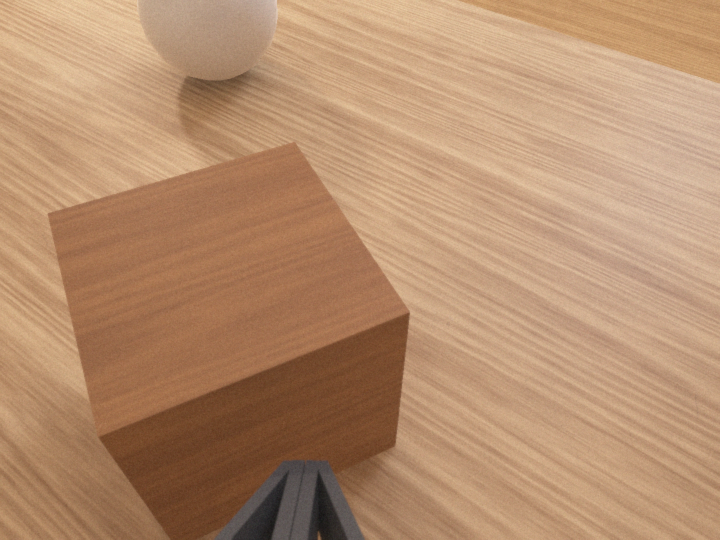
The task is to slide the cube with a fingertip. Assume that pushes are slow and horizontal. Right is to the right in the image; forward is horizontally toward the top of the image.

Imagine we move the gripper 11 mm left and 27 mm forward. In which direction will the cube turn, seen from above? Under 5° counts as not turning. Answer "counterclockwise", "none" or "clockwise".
none

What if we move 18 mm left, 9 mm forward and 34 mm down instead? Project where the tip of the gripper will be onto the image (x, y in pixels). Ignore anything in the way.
[245, 506]
